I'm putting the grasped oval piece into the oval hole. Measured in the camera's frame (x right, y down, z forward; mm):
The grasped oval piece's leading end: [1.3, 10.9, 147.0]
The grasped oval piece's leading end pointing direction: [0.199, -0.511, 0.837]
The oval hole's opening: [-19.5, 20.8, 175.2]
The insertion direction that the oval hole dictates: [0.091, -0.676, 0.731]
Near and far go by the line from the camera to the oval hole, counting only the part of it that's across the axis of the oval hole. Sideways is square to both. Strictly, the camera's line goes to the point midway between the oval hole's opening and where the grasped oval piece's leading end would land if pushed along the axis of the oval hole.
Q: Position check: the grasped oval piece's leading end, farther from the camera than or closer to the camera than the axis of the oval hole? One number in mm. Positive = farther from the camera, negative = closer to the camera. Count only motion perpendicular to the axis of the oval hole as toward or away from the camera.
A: -29.5

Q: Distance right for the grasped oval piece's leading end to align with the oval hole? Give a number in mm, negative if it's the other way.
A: -17.6

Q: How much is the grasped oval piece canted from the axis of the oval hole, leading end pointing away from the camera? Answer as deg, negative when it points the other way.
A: +10.1

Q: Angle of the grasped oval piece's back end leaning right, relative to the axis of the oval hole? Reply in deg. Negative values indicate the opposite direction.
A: -8.0
